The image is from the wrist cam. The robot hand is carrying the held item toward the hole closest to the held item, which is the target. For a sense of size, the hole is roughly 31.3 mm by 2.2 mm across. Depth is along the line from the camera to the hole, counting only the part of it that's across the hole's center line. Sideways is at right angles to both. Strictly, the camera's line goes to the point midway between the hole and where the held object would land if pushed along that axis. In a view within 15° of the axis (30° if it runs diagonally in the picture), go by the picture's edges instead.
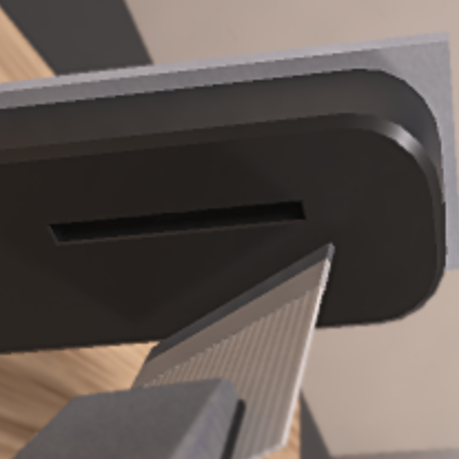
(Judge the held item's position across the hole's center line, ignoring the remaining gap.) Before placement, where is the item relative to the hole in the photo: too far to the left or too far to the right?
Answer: It's too far to the right.
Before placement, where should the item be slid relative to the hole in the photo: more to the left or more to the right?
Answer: It should be slid more to the left.
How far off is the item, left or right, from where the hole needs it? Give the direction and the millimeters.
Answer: 10.2 mm right
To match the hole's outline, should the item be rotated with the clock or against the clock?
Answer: with
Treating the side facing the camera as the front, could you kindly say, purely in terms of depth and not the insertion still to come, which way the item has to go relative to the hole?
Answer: Toward the front
